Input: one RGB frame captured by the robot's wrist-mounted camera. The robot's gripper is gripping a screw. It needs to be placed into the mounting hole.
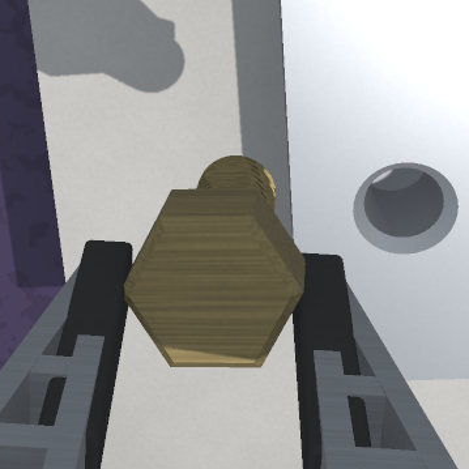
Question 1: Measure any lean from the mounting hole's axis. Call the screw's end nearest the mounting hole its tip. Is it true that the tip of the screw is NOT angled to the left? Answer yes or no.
yes

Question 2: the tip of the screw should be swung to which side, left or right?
left

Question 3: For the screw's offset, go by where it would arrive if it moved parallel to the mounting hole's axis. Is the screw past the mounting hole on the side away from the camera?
No

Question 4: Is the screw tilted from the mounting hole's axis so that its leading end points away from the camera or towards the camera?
Away

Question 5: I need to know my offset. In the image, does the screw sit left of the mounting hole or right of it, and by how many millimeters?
Left of it, 25.7 mm

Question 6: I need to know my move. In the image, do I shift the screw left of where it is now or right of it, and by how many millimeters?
Right of it, 25.7 mm

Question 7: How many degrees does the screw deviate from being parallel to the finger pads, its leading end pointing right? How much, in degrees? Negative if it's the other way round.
+5
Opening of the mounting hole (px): (405,209)
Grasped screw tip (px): (236,191)
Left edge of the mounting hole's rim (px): (365,213)
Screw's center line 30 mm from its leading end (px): (215,274)
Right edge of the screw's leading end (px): (275,187)
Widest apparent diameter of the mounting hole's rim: 81 px
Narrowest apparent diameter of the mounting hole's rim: 70 px
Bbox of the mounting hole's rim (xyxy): [365, 173, 445, 243]
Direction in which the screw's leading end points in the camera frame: [0.13, -0.16, 0.98]
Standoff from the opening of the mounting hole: 16.4 mm
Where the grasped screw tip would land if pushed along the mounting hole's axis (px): (237,141)
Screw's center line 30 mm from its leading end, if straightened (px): (234,313)
